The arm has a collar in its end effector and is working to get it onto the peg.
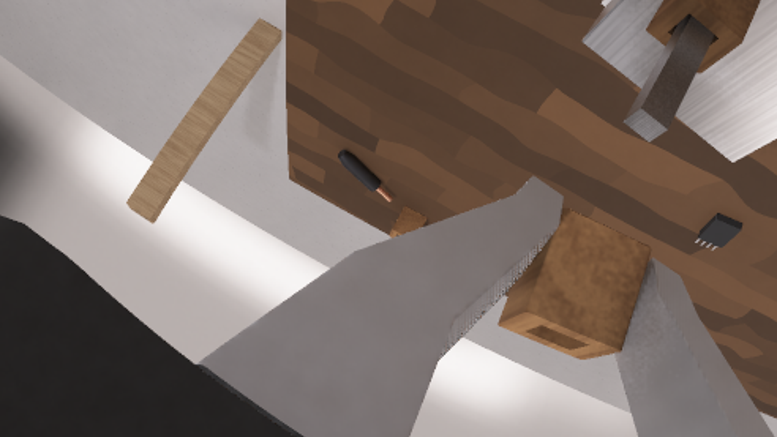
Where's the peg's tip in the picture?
(645, 125)
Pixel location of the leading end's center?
(589, 239)
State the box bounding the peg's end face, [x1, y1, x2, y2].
[623, 108, 667, 142]
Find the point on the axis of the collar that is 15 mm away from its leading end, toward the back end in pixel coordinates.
(567, 307)
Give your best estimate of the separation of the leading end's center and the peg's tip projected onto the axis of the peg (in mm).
32.4
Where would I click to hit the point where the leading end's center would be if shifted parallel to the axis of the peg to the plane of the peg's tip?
(650, 127)
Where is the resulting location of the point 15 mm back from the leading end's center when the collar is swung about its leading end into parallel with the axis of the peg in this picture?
(556, 300)
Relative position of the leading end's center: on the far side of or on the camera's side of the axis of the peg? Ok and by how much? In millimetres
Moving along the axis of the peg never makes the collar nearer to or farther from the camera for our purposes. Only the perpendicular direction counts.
0.4 mm to the camera's side
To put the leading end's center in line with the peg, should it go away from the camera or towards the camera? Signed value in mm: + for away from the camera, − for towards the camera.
+0.4
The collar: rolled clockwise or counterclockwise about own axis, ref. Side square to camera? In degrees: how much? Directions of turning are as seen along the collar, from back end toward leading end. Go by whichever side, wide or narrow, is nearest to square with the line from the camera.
17.2 deg clockwise
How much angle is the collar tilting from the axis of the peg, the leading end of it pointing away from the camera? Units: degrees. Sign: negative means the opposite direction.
-4.2
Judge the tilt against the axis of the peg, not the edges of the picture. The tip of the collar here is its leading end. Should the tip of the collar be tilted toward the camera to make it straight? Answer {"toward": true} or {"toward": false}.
{"toward": false}
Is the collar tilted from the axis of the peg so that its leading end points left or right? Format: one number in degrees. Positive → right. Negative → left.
-9.0
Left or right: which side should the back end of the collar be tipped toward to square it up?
Left
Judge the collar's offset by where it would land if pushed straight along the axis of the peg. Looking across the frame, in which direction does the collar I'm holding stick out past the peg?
To the right.
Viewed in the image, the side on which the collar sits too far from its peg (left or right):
Right
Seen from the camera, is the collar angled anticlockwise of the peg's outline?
Yes
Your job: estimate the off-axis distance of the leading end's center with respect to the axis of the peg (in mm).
1.2
